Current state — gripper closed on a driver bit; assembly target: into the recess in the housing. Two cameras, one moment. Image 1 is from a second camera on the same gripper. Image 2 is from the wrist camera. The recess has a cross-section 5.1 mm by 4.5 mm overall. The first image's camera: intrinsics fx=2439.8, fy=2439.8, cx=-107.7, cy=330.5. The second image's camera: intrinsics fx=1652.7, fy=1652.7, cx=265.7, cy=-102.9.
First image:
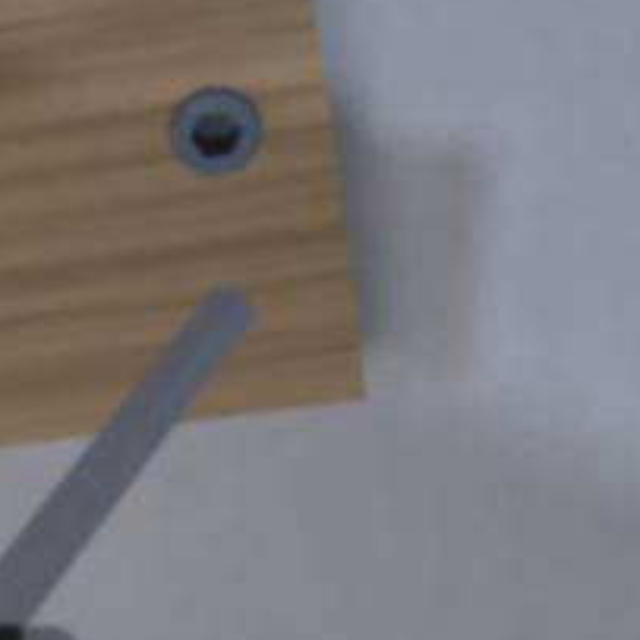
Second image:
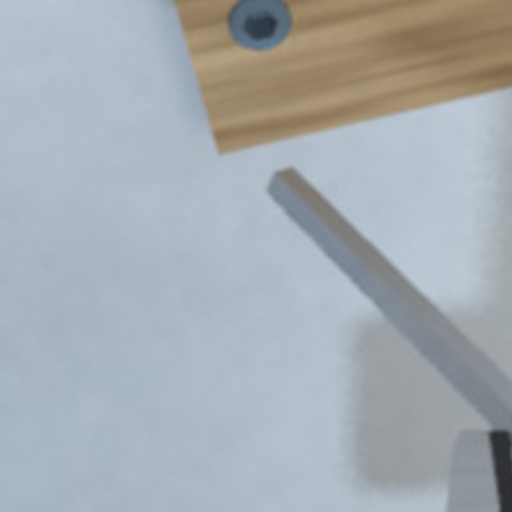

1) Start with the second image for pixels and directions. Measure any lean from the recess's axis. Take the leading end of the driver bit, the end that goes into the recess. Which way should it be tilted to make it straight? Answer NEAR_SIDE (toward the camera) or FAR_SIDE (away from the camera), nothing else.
NEAR_SIDE
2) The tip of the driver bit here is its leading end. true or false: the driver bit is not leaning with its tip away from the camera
false
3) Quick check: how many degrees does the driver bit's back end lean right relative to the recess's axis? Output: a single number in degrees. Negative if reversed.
22
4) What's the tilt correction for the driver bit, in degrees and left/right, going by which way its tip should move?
22° right
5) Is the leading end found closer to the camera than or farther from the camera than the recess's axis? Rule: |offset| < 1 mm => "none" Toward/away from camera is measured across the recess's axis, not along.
none
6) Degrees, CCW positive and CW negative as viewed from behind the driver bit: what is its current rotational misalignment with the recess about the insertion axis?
-11°
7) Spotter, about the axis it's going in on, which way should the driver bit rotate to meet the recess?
Counterclockwise
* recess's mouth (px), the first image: [215, 135]
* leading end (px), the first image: [229, 308]
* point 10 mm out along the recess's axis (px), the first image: [219, 174]
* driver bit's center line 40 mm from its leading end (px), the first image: [25, 575]
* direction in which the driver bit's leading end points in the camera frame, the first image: [0.45, -0.46, 0.76]
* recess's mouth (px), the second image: [260, 25]
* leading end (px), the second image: [283, 183]
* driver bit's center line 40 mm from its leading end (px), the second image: [468, 369]
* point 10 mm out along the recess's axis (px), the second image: [265, 63]
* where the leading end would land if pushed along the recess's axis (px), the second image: [259, 21]
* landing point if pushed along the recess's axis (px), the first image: [216, 141]
